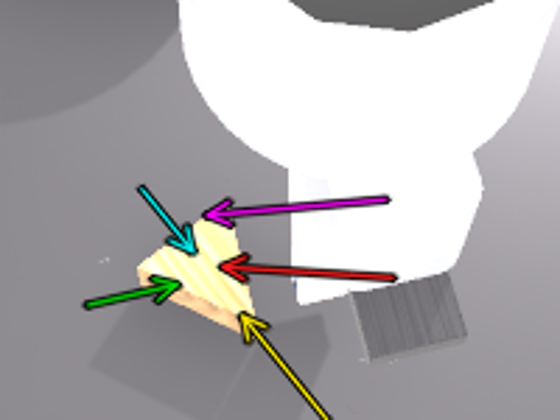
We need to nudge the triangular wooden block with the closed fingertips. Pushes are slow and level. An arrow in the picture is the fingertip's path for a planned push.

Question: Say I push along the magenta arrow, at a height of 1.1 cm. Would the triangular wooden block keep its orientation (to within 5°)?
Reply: No
